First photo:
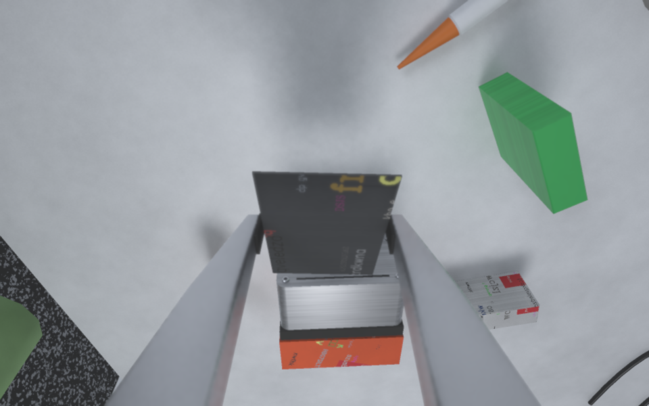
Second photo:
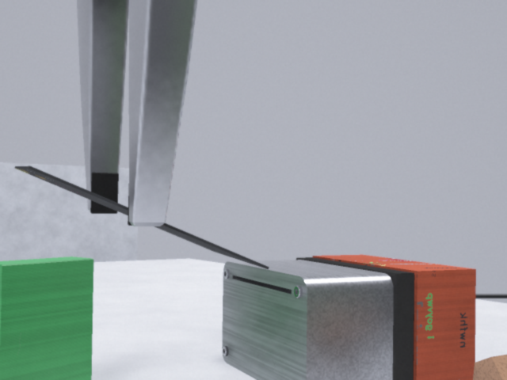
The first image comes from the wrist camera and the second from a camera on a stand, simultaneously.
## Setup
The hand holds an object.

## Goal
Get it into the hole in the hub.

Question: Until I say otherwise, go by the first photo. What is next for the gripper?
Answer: Tilt the object's rear end 2° left and 22° farther from the camera, pivoting on its leading end. Twist it 3° counterclockwise, as seen from its rear end. Shift the object 11.5 mm right and 12.2 mm farther from the camera. Then push it straight in.
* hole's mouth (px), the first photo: [343, 277]
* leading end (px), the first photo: [322, 273]
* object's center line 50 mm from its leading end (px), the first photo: [325, 225]
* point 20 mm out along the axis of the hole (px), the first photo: [344, 251]
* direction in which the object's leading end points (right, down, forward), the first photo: [-0.03, 0.56, 0.83]
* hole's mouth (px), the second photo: [259, 283]
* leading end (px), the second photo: [239, 258]
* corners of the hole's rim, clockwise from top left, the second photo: [233, 275], [290, 289], [290, 294], [233, 279]
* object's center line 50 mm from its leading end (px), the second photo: [119, 208]
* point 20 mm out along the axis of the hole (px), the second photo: [213, 285]
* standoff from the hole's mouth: 14.5 mm
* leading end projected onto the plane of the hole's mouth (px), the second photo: [273, 258]
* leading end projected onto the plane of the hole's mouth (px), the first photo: [323, 292]
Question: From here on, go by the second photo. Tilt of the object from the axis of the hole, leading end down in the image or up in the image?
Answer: down
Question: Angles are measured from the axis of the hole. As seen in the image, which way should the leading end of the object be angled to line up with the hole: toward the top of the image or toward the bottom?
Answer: top
